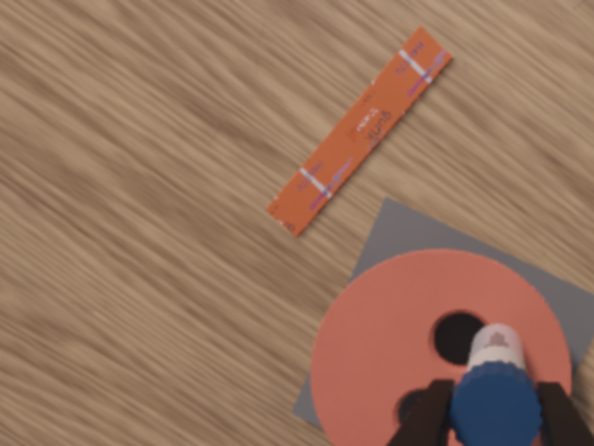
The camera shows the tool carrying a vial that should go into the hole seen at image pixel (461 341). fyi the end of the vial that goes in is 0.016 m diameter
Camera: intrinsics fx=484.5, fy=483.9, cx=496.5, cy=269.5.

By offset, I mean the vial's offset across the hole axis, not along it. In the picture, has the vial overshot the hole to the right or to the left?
It has overshot to the right.
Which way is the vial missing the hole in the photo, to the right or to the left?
It's missing it to the right.
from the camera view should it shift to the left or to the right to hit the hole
to the left
